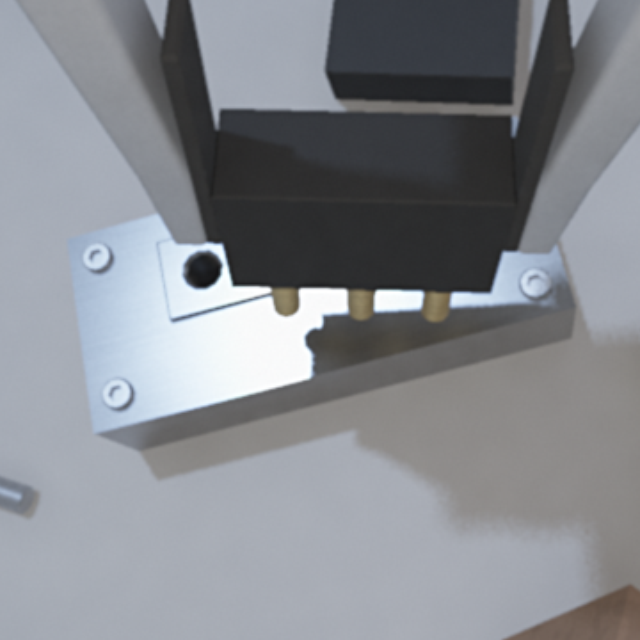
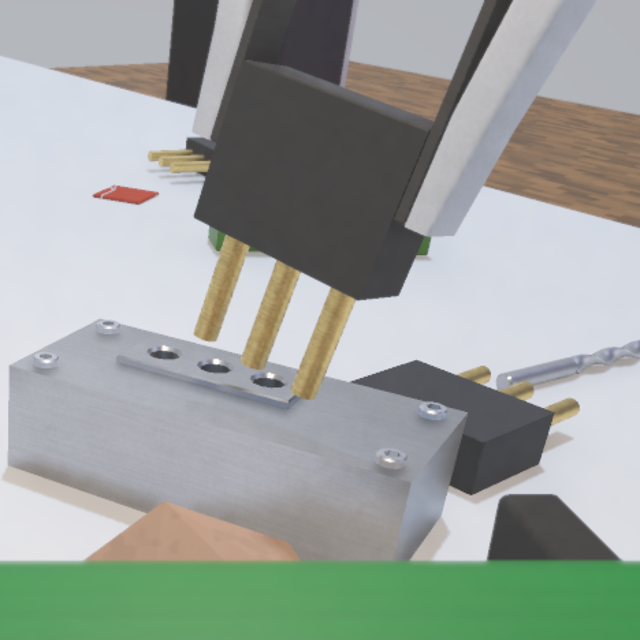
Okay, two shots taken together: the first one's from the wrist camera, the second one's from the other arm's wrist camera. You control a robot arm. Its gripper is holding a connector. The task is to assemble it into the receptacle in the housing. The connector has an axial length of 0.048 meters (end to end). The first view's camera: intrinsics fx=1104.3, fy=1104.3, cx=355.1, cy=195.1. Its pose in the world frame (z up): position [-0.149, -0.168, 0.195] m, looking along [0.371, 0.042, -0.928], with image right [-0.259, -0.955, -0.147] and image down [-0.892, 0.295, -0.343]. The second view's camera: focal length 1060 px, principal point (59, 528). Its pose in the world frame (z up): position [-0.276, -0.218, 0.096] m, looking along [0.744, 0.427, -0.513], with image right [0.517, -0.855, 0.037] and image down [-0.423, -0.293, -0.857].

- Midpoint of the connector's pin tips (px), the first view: (360, 306)
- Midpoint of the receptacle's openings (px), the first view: (267, 252)
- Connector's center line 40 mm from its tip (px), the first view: (363, 187)
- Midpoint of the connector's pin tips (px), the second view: (252, 364)
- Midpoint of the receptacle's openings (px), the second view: (215, 366)
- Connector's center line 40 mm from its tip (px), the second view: (332, 147)
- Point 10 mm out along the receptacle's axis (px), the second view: (221, 320)
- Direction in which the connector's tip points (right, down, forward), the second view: [-0.24, 0.83, 0.51]
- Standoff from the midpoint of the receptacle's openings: 9 mm
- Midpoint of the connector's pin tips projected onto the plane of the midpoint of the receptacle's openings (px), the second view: (246, 410)
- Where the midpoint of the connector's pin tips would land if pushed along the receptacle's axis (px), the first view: (368, 320)

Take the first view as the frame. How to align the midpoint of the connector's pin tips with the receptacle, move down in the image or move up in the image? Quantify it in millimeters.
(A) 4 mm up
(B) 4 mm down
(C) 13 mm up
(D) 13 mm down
C

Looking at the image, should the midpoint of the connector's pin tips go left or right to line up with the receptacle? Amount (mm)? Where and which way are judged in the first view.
Left, 18 mm

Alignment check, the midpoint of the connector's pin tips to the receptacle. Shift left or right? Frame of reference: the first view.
Left

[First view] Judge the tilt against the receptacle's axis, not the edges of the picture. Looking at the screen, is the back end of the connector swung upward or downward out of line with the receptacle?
upward

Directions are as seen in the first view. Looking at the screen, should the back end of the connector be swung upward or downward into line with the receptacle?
downward

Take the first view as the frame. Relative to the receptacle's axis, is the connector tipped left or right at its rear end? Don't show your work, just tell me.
Right

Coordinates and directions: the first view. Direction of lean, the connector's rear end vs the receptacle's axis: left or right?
Right

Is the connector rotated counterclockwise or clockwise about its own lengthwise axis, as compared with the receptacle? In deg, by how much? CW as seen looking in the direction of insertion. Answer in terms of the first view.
Clockwise, 13.9°
